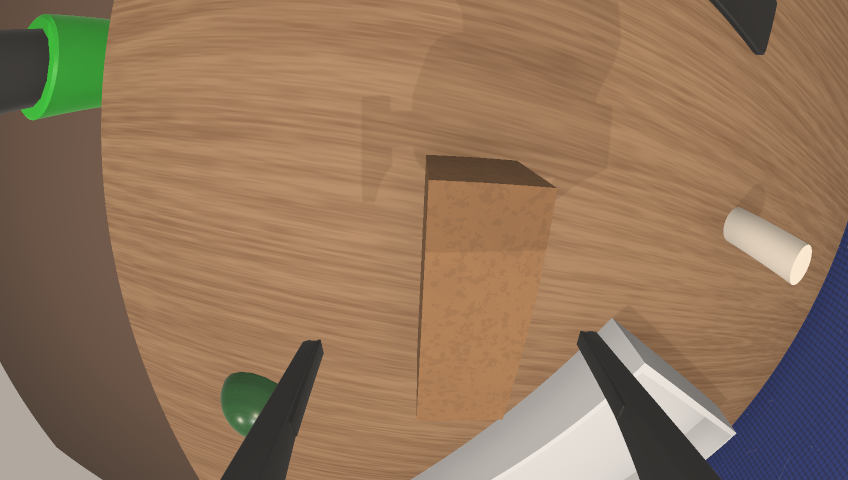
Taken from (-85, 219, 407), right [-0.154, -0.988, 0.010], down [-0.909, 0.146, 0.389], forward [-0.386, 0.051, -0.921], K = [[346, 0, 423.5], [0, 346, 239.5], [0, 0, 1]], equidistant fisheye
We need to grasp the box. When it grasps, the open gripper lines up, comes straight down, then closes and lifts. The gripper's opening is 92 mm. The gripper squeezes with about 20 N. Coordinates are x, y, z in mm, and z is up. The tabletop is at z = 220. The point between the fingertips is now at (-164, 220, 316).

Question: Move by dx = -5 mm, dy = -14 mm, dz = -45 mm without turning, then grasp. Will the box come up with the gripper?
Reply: Yes

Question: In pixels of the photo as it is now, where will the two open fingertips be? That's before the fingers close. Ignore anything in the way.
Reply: (376, 289) and (569, 283)

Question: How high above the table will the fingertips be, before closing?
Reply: 52 mm
